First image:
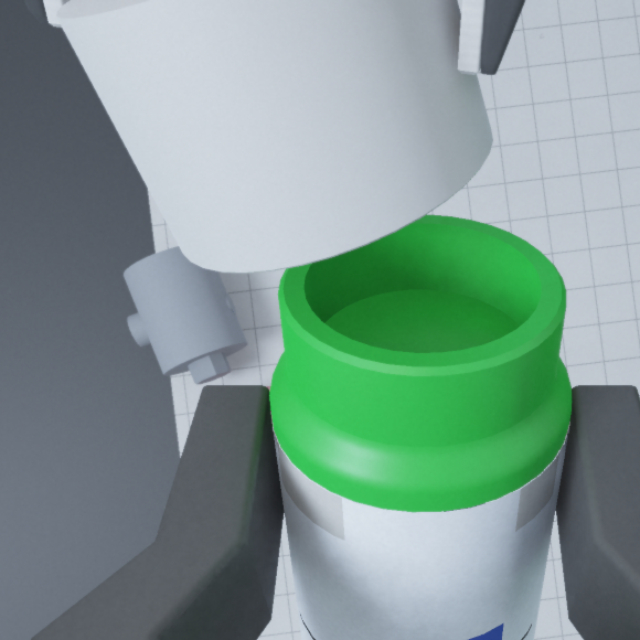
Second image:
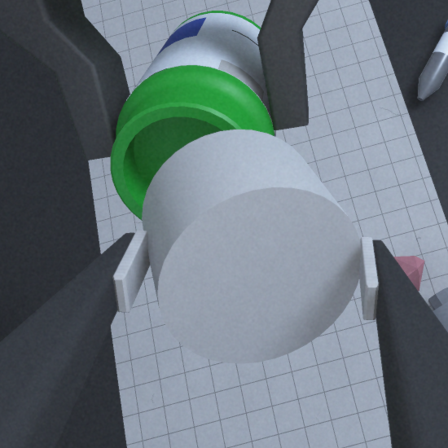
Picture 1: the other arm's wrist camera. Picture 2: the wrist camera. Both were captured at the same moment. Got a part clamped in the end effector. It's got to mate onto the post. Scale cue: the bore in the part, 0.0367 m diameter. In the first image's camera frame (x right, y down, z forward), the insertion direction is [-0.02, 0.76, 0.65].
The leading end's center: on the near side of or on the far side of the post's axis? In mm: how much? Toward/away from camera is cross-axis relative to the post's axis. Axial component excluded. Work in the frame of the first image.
6.6 mm to the far side
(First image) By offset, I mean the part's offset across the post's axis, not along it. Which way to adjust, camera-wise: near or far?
Near.
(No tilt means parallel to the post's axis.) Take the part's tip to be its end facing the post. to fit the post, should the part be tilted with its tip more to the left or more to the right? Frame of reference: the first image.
left
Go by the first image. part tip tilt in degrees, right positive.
17.6
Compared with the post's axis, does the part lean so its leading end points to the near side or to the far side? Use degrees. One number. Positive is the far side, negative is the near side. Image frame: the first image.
-3.9
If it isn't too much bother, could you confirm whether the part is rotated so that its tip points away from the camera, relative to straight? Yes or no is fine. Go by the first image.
No
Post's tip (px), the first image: (422, 281)
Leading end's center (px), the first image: (334, 183)
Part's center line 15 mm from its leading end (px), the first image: (287, 62)
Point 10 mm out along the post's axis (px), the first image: (424, 208)
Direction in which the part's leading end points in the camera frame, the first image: [0.29, 0.76, 0.58]
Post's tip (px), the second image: (185, 174)
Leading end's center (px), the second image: (232, 211)
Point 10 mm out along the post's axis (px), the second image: (178, 194)
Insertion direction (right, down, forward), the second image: [-0.01, -0.48, 0.88]
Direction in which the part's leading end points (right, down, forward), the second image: [-0.31, -0.45, 0.84]
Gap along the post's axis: 10.0 mm
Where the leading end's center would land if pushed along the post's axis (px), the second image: (236, 190)
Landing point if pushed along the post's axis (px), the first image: (338, 254)
